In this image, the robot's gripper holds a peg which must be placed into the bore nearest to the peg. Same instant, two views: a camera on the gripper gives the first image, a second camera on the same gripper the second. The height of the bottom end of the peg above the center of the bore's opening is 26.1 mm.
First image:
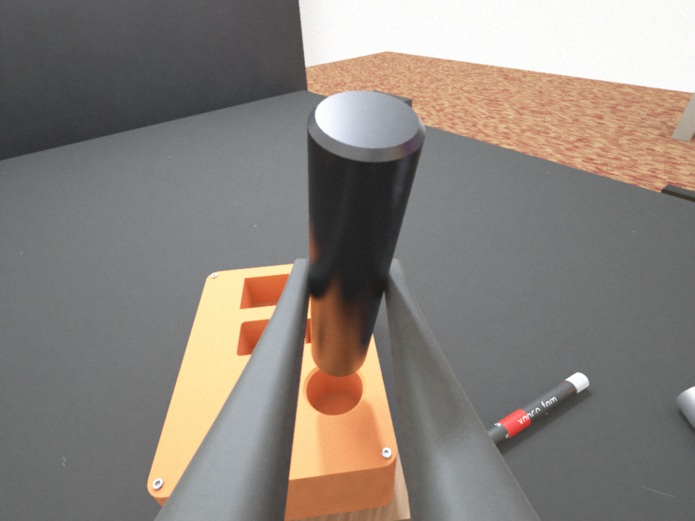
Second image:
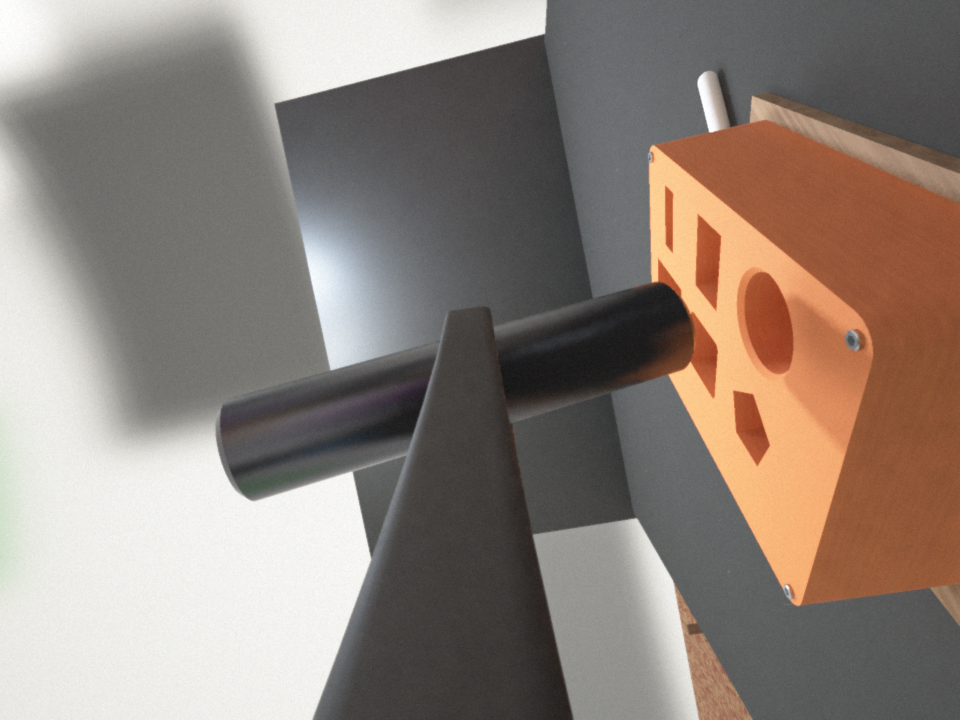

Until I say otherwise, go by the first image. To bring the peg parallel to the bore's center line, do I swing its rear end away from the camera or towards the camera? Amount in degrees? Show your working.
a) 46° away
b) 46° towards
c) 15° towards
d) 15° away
If it were straight, the peg would be seen about 39° from end-on
It's seen about 24° from end-on
Its rear end leans 39 - 24 = 15° towards the camera, so its leading end points away from the camera
Answer: d

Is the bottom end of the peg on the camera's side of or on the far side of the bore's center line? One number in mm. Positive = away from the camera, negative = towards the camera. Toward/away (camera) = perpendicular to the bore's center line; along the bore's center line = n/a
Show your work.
The first image: leading end at [338, 351], bore at [334, 386]
The second image: leading end at [670, 325], bore at [762, 324]
Let g be the gap along the axis, d the offset away from the first image's camera, and s the offset to the right in the first image
s ≈ 4.2 mm
In the first image it looks 16.7 mm out along the axis: 0.55 g + 0.83 d - 0.01 s = 16.7
In the second image it looks 23.9 mm out along the axis: 0.92 g + 0.31 d - 0.24 s = 23.9
Solving: g = 26.1 mm, d = 2.9 mm
Answer: 2.9

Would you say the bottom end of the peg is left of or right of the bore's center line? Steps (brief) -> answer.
Leading end at [338, 351], bore at [334, 386]
Gap along the axis ≈ 26.1 mm
Pushed straight in, it lands at [341, 381]
Its miss has a component of 7.6 px right
Scale that way ≈ 1.83 px/mm
Offset = 7.6 / 1.83 = 4.2 mm
Answer: Right

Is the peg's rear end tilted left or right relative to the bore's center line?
Right

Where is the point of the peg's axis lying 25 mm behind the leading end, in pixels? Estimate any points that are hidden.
[341, 327]

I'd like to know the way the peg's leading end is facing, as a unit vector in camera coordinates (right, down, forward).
[-0.07, 0.61, 0.79]

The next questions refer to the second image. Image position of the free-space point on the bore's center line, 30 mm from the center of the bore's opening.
[660, 343]

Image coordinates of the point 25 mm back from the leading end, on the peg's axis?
[595, 347]

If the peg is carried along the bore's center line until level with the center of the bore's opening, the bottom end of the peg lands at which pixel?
[759, 308]
